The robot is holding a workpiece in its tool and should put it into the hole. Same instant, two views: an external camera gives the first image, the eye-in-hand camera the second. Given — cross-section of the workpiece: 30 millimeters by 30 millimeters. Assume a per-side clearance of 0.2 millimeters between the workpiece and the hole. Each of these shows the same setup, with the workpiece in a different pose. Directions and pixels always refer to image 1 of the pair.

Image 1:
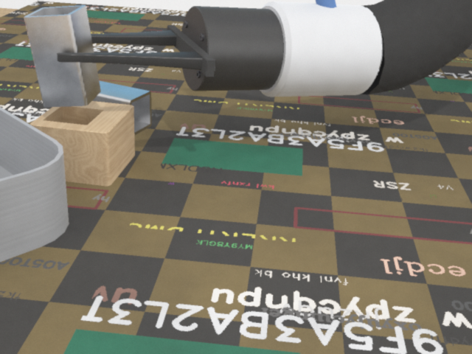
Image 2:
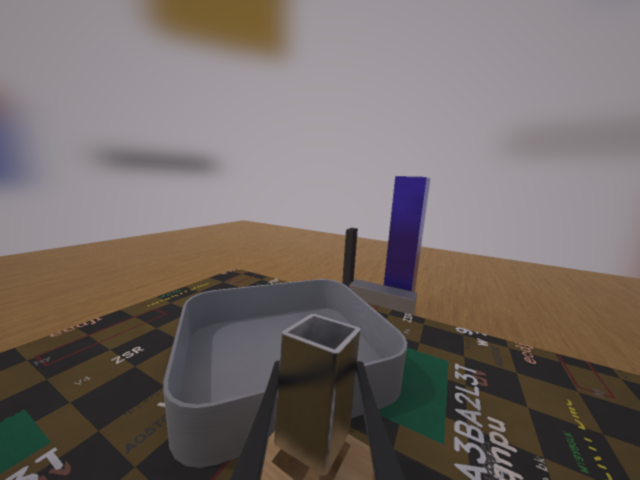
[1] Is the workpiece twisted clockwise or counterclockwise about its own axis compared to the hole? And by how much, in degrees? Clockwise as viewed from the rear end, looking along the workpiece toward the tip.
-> Counterclockwise, 3°
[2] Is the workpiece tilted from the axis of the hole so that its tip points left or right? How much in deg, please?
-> Right, 7°
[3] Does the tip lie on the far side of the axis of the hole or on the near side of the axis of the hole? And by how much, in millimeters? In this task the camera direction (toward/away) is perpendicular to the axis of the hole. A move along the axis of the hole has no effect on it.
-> 0.0 mm

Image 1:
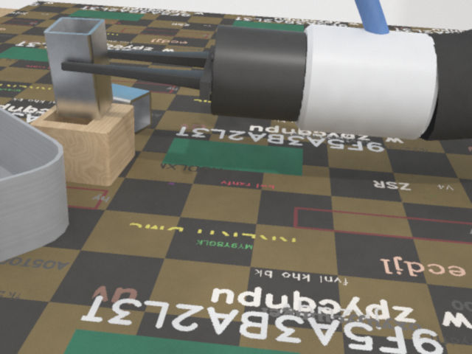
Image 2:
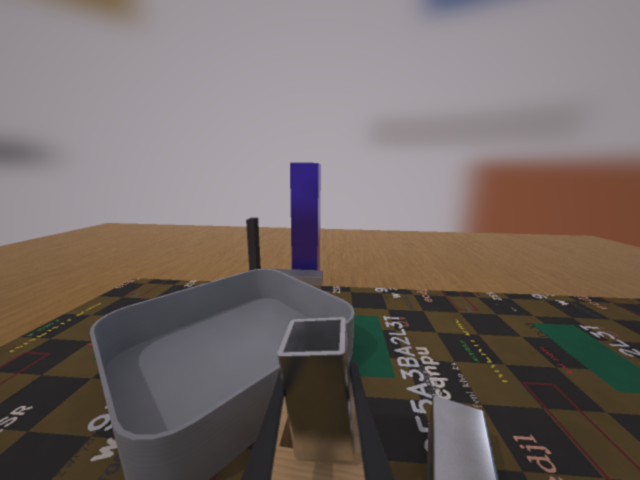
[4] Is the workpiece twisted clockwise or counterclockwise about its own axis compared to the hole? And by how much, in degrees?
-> Counterclockwise, 2°
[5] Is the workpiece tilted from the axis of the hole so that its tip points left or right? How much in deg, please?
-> Right, 4°
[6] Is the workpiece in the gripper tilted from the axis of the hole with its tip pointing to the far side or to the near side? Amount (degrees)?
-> Far side, 6°
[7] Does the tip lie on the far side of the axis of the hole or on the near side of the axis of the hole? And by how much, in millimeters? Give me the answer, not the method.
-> Far side, 5.4 mm

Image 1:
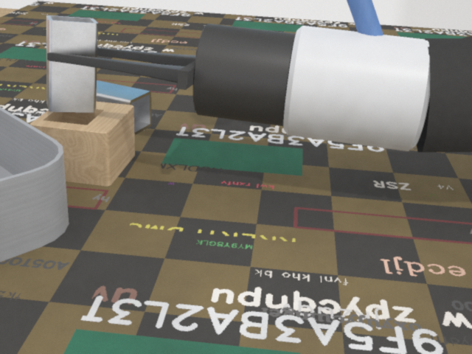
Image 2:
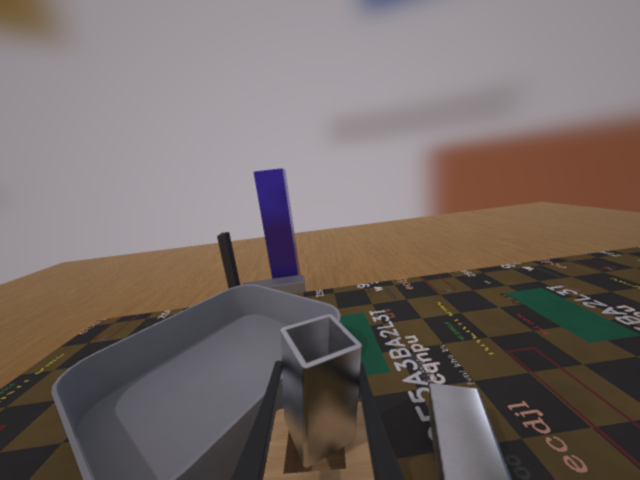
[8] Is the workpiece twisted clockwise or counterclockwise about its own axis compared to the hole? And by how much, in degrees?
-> Counterclockwise, 28°
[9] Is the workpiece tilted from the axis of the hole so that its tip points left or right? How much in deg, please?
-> Left, 4°
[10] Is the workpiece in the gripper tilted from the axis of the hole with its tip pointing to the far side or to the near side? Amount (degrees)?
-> Near side, 6°
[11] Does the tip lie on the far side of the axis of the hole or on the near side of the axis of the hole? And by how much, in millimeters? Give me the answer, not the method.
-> Far side, 3.3 mm

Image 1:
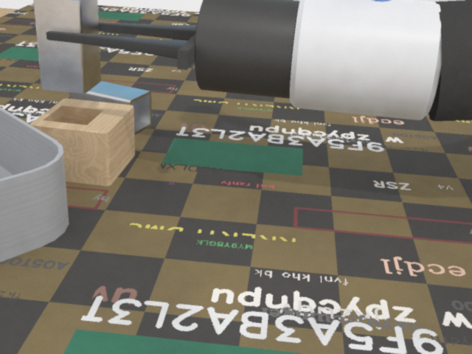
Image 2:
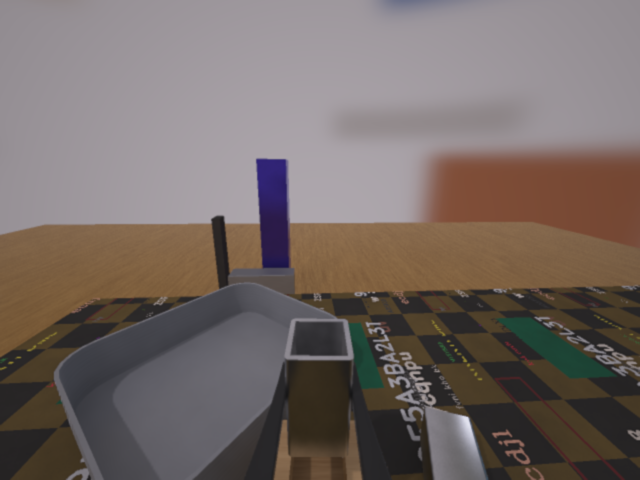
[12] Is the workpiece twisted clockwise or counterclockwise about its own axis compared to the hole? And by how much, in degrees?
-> 0°
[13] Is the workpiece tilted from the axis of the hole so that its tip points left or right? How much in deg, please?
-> 0°
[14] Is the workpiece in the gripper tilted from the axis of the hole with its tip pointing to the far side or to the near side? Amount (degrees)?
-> 0°
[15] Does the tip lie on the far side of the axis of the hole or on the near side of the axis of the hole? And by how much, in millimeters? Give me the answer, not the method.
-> 0.0 mm

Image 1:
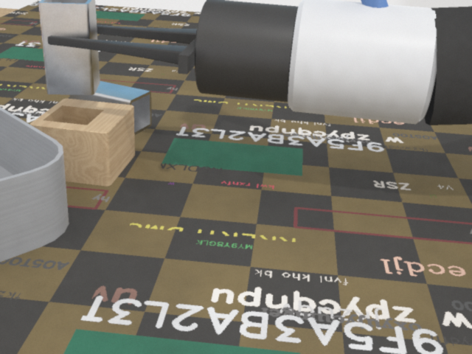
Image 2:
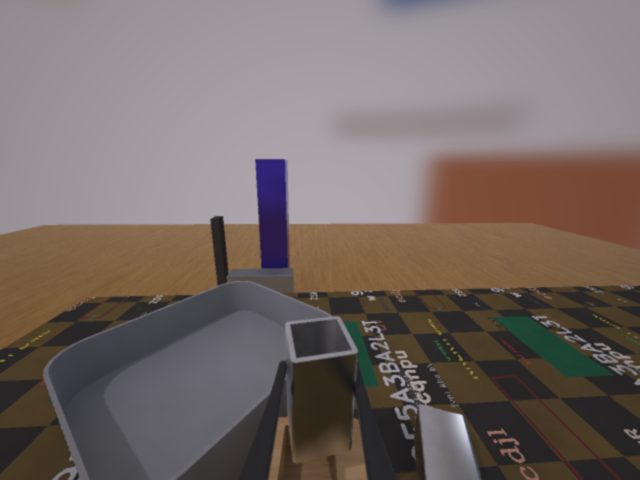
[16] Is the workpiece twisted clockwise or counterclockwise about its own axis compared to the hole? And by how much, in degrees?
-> Counterclockwise, 13°
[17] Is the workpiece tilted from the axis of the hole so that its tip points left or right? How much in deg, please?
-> Right, 1°
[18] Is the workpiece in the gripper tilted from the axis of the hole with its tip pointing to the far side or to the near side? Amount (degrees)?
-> Near side, 1°
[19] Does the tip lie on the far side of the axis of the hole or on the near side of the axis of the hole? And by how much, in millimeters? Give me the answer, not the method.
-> Far side, 4.5 mm

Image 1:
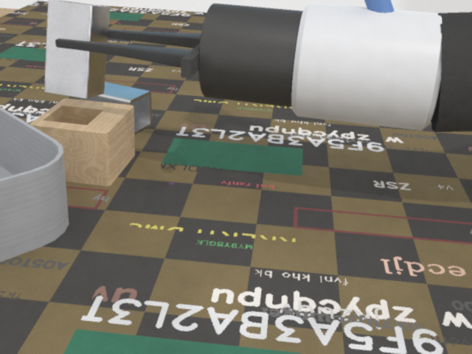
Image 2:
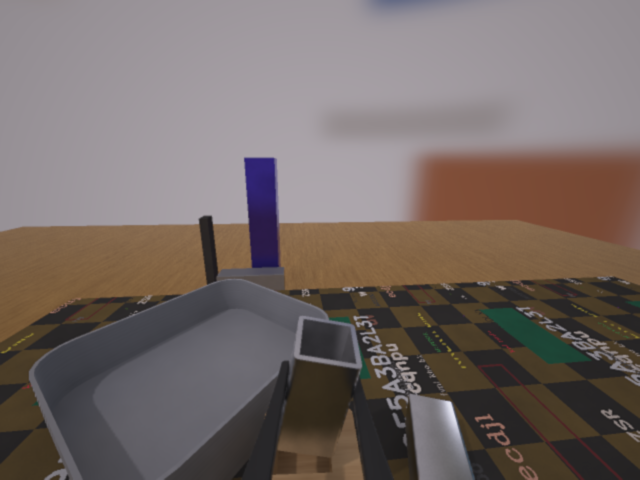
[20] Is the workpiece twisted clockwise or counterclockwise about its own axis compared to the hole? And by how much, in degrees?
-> Clockwise, 2°
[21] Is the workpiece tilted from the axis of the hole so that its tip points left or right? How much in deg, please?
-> Left, 7°
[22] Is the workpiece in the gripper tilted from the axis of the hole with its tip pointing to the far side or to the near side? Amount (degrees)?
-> Near side, 9°
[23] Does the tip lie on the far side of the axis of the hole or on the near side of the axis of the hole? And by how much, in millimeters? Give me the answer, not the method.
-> Far side, 1.3 mm
